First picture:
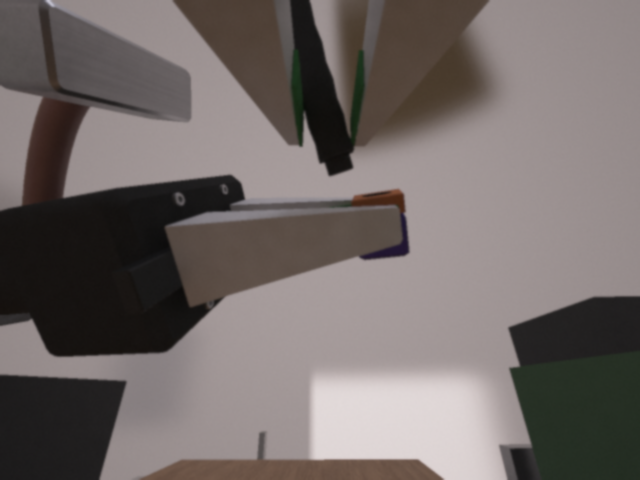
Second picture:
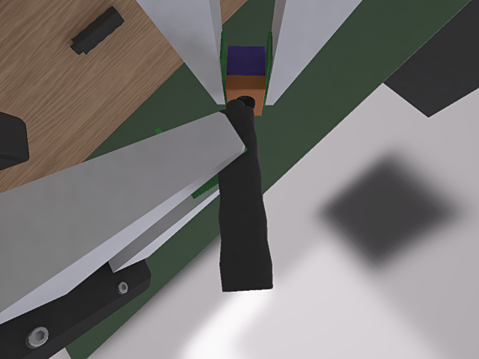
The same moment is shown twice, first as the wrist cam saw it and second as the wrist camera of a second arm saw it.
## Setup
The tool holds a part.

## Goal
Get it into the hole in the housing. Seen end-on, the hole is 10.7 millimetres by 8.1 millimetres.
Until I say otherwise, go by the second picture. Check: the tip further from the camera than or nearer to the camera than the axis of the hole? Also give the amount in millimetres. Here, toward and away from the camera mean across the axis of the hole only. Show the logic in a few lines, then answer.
The second picture: tip at (236, 108), hole at (245, 104)
The first picture: tip at (341, 172), hole at (376, 194)
Let g be the gap along the axis, d the offset away from the second picture's camera, and s the offset to the right in the second picture
s ≈ -3.7 mm
In the second picture it looks 1.7 mm out along the axis: 0.82 g + 0.58 d + 0.01 s = 1.7
In the first picture it looks -11.8 mm across the axis (right is positive): 1.0 d + 0.02 s = -11.8
Solving: g = 10.4 mm, d = -11.7 mm
Answer: Nearer, 11.7 mm

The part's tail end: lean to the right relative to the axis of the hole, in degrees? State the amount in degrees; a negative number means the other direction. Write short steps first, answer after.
Tip at (236, 108)
50 mm back along its center line: (245, 245)
If it were straight, that would be at (231, 246)
The difference has a component of 14.4 px to the right
At about 3.37 px/mm, that's 14.4 / 3.37 = 4.3 mm
Its tail end leans asin(4.3 / 50) = 5° that way, so its tip points to the left
Answer: 5

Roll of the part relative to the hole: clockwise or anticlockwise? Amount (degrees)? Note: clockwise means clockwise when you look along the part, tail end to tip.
Anticlockwise, 9°

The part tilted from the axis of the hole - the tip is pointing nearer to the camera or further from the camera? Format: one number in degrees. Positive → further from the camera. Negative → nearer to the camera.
10
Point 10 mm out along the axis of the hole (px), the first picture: (373, 167)
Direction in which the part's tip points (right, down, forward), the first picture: [0.31, 0.94, 0.12]
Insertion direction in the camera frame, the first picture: [0.17, 0.95, 0.25]
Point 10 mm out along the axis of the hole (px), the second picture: (244, 124)
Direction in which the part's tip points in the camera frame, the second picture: [-0.06, -0.90, 0.42]
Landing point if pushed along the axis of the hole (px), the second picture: (236, 85)
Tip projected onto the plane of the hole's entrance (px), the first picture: (345, 200)
